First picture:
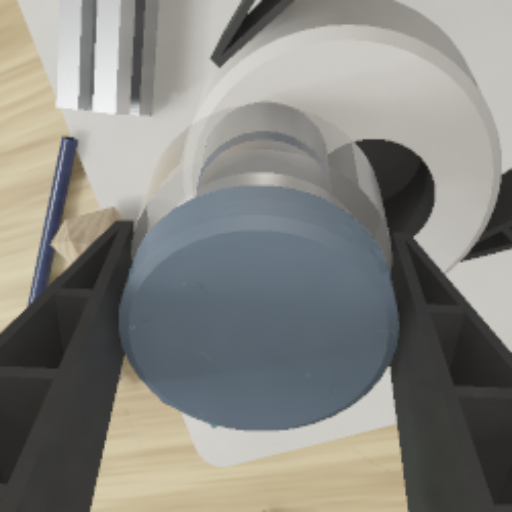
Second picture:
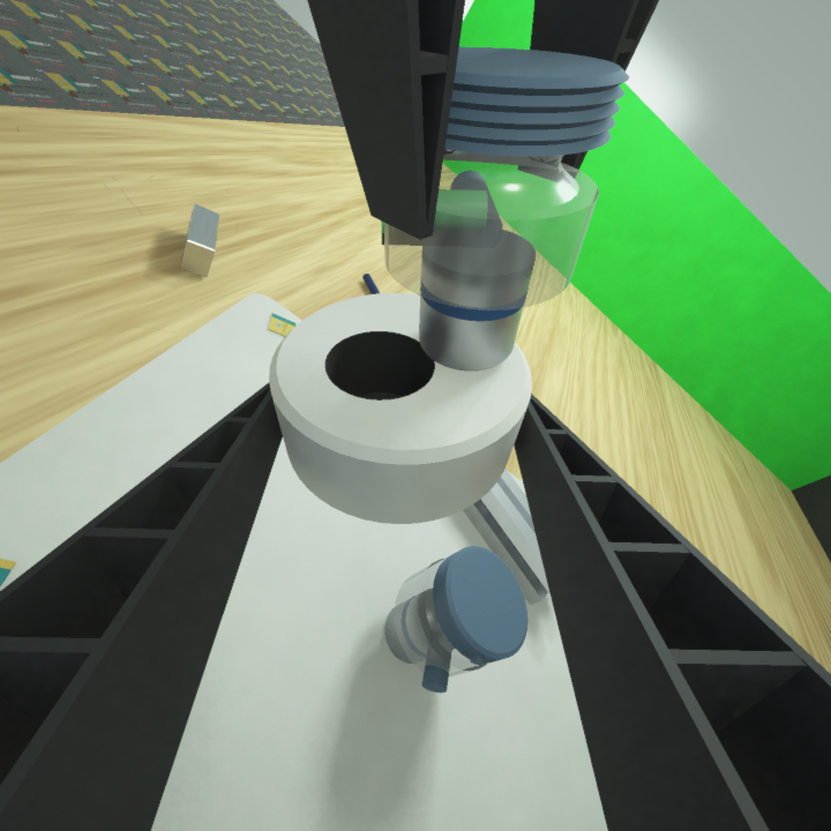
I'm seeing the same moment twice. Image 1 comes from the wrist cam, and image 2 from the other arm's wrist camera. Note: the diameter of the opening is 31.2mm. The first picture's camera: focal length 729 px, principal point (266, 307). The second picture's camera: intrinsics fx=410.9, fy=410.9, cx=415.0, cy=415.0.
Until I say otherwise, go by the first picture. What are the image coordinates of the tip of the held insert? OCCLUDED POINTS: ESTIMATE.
(266, 158)
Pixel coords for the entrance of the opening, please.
(369, 199)
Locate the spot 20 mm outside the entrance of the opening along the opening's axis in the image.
(375, 244)
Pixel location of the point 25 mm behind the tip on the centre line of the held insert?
(263, 213)
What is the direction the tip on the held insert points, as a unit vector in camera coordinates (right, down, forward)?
[0.02, -0.61, 0.79]
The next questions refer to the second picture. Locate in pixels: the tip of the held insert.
(465, 342)
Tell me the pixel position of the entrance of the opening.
(380, 362)
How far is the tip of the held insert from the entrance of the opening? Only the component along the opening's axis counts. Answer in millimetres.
1.3 mm
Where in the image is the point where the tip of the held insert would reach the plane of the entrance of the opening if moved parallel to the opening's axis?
(464, 345)
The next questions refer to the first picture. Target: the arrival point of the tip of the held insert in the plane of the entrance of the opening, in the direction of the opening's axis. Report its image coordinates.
(266, 156)
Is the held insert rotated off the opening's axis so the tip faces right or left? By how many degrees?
2° left
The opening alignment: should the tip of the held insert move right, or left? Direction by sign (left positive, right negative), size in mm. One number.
-24.0
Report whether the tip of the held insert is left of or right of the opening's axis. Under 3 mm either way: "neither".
left
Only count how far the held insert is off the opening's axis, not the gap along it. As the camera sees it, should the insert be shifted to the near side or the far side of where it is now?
the far side
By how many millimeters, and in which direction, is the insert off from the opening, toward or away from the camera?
12.1 mm toward the camera
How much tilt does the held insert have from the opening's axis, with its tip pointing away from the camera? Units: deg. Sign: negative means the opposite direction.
-1
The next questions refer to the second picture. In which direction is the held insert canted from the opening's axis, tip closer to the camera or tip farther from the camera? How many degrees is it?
1° farther
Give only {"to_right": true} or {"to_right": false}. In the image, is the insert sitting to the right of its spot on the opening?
{"to_right": true}
